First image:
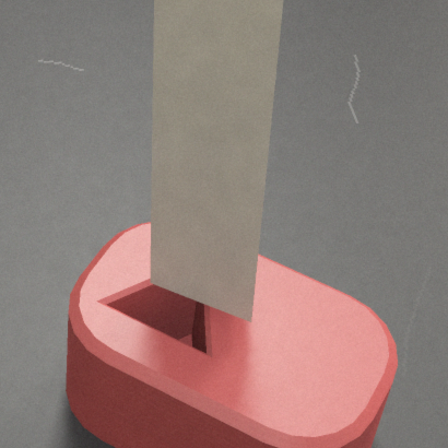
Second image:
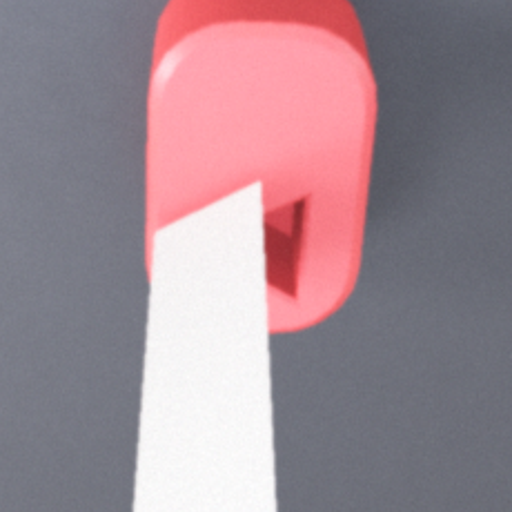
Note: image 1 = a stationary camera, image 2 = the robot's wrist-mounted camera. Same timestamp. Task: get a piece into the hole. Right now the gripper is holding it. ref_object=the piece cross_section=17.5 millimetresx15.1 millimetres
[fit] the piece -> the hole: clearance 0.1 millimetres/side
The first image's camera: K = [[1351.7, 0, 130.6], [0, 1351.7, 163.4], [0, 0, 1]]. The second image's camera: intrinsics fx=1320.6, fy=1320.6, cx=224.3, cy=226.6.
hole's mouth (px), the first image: (171, 303)

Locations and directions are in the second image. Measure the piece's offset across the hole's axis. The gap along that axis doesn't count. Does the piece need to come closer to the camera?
No.

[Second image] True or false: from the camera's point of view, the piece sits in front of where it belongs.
True
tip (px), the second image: (224, 232)
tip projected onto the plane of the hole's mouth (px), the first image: (212, 286)
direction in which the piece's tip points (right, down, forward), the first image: [0.00, 0.71, 0.70]
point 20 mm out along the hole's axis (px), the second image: (270, 328)
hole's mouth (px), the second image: (266, 251)
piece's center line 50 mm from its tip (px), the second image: (225, 475)
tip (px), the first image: (213, 280)

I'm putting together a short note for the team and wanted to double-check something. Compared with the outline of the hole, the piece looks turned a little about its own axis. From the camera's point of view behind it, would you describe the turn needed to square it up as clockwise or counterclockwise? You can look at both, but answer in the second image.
Clockwise

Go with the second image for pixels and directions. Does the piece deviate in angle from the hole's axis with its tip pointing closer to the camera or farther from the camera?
closer
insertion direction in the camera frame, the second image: [0.00, -0.50, 0.86]
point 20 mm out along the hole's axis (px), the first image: (181, 218)

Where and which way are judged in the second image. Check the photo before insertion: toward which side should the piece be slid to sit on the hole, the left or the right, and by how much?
The right, 6.1 mm

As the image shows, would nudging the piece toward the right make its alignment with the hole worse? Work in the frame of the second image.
No
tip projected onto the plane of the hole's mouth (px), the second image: (224, 226)
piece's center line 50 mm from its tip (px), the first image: (229, 34)

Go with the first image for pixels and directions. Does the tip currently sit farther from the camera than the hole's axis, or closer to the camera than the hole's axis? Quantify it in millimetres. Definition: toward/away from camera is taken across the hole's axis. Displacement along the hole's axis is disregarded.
farther, 4.5 mm
